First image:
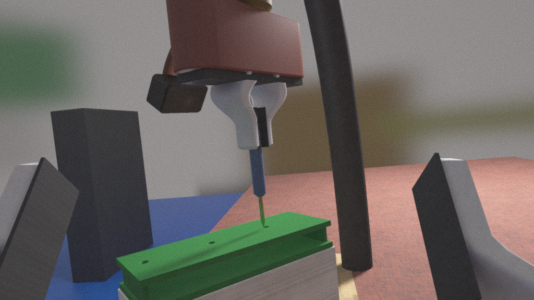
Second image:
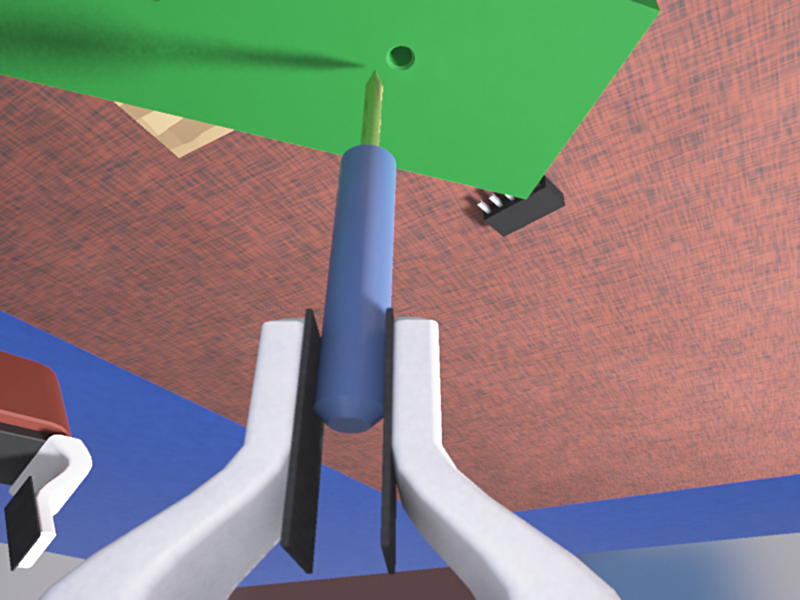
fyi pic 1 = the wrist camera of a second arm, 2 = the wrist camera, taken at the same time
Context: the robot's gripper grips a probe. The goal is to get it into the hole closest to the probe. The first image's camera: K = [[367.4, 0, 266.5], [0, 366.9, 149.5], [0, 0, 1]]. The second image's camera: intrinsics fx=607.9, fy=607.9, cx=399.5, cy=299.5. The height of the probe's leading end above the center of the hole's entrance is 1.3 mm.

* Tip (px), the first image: (263, 227)
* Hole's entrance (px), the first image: (265, 226)
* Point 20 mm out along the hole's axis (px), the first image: (263, 200)
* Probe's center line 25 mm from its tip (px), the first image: (260, 194)
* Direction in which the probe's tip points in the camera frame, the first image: [0.10, 0.99, 0.08]
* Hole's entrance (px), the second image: (400, 58)
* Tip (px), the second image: (375, 71)
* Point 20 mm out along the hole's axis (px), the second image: (399, 129)
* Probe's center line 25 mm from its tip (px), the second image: (368, 163)
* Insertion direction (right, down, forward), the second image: [0.01, -0.83, 0.55]
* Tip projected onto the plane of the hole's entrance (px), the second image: (375, 67)
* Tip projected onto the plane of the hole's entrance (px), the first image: (263, 228)

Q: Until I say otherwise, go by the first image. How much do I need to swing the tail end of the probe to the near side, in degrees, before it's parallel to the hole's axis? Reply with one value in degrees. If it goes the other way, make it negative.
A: -1

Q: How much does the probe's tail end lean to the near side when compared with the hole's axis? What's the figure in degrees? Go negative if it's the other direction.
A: +1

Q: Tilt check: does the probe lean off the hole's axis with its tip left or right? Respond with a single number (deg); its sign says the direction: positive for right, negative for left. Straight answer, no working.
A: +1

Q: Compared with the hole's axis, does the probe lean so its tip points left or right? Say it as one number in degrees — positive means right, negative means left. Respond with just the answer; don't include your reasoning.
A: +1

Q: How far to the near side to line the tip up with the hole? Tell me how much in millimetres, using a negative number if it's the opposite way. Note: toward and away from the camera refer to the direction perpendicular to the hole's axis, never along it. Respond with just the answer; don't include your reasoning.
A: -5.1

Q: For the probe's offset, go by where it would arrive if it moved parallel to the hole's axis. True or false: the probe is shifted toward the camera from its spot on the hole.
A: True

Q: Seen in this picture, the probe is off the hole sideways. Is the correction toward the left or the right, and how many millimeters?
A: Toward the right, 1.5 mm

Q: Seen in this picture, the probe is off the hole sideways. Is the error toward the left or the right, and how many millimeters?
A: Toward the left, 1.5 mm

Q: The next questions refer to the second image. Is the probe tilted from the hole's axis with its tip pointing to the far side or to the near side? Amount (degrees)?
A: 0°
